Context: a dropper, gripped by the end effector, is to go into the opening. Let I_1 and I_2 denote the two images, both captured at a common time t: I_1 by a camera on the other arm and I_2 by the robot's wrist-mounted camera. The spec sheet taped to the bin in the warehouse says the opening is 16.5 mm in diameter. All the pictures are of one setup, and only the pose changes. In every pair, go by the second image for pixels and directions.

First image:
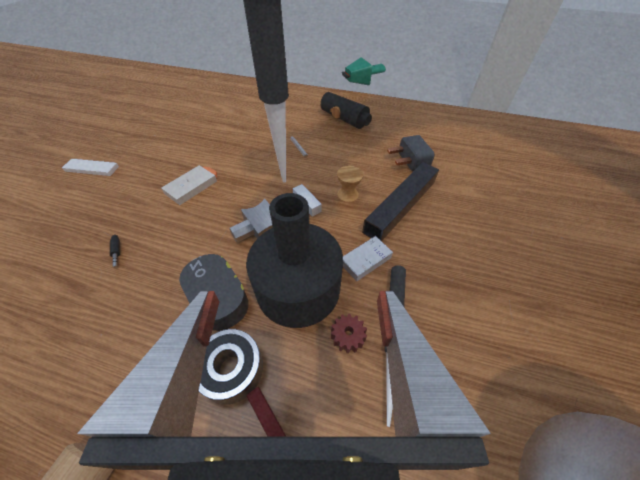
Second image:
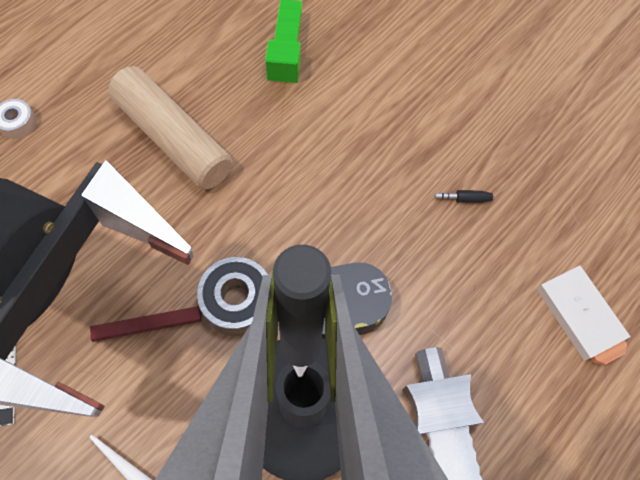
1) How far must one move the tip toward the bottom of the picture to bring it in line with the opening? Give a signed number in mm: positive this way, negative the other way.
1

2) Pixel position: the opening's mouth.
x=303, y=386

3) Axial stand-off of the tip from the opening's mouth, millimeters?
20 mm

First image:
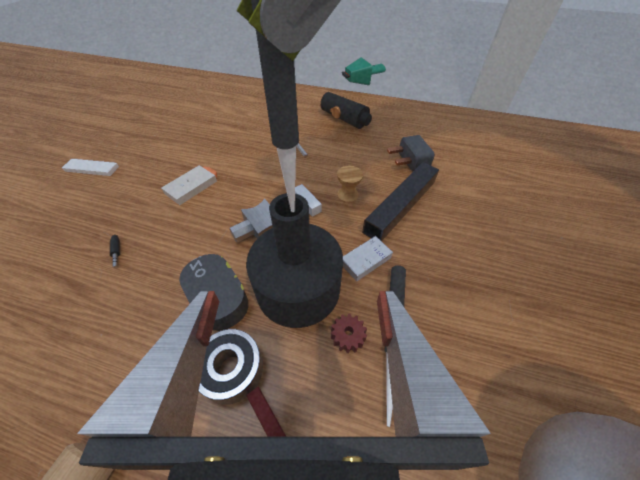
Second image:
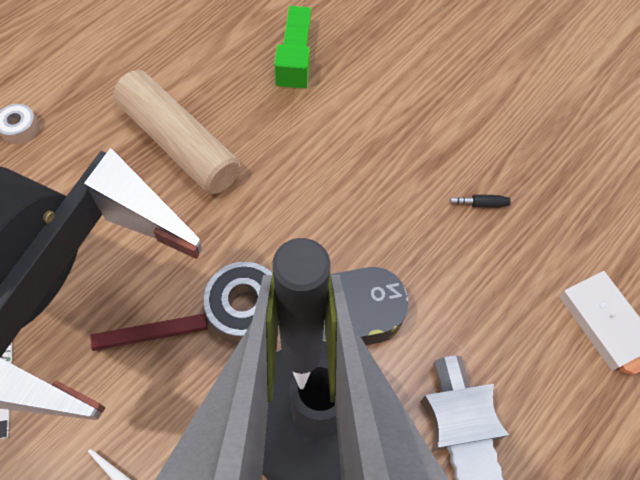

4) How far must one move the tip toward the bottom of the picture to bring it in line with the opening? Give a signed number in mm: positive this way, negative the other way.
0

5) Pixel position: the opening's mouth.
x=320, y=388

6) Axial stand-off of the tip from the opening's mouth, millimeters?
3 mm
